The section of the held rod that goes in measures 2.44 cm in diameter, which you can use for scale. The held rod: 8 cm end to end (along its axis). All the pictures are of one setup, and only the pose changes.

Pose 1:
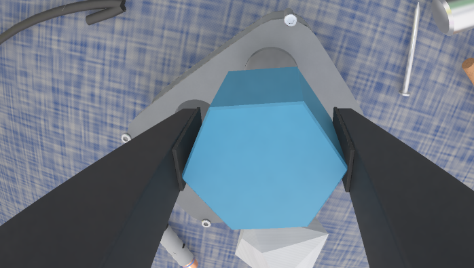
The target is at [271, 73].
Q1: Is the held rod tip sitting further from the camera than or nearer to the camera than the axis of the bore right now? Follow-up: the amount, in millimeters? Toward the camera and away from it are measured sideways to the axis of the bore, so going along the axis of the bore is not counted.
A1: 0.0 mm

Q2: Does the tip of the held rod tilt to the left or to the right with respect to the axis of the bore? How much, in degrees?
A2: 0°

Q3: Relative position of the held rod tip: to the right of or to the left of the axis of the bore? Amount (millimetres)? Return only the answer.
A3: 0.0 mm

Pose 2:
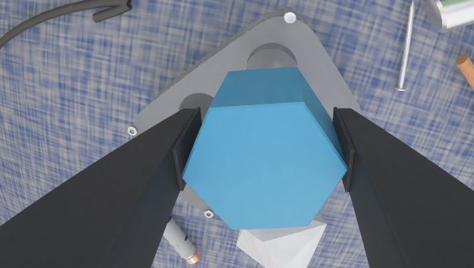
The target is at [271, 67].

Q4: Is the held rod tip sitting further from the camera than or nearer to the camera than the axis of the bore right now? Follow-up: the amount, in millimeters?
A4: 0.0 mm

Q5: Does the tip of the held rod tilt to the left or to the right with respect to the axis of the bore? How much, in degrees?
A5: 0°

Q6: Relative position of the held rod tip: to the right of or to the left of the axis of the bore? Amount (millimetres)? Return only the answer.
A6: 0.0 mm

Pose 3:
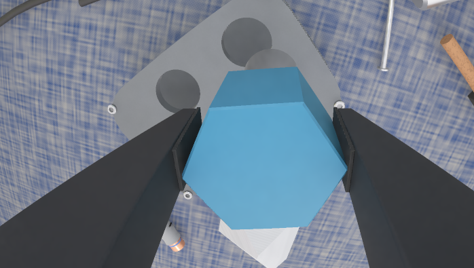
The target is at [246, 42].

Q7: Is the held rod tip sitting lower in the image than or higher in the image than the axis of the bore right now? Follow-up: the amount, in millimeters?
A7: lower, 11.9 mm

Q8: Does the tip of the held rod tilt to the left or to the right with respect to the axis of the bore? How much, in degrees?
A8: 0°

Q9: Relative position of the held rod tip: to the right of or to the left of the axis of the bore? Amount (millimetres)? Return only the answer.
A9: right, 12.2 mm

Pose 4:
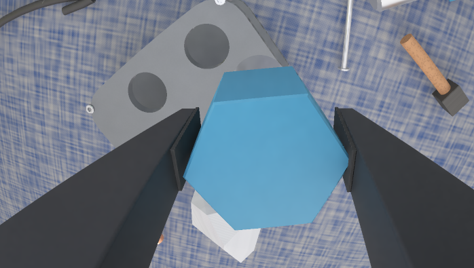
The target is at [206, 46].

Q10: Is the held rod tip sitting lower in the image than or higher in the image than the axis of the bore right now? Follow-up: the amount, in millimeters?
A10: lower, 11.3 mm

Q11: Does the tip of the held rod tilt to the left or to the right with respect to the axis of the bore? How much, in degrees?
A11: left, 4°

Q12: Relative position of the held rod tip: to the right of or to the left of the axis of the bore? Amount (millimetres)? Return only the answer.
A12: right, 29.0 mm

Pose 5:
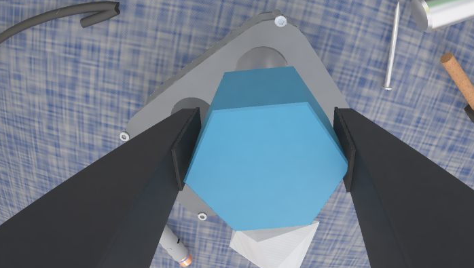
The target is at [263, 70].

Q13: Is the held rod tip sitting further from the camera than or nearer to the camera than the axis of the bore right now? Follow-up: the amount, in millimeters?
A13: nearer, 2.6 mm

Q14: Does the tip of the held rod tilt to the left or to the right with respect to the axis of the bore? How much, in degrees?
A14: 0°

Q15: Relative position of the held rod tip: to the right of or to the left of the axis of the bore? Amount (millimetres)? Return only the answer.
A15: left, 1.0 mm

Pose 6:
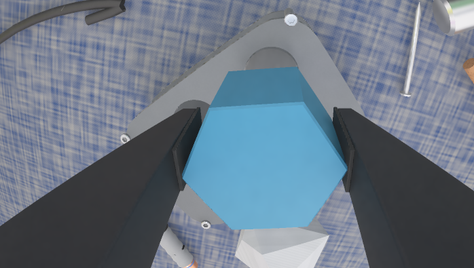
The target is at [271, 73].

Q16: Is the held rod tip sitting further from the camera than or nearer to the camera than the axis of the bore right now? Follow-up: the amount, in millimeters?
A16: further, 0.1 mm

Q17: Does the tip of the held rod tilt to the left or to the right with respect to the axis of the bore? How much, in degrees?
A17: 0°

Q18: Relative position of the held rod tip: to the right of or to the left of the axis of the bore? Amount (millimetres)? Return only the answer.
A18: left, 0.1 mm
